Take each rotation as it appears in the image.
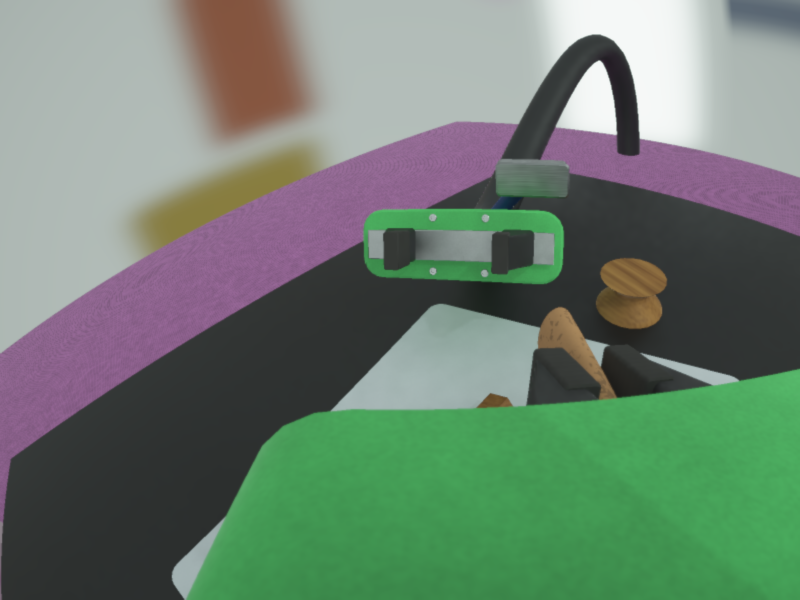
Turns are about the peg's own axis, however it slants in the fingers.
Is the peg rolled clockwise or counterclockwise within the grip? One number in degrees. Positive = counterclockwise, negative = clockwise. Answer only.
6.9
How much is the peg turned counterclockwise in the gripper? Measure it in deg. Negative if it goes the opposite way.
6.9
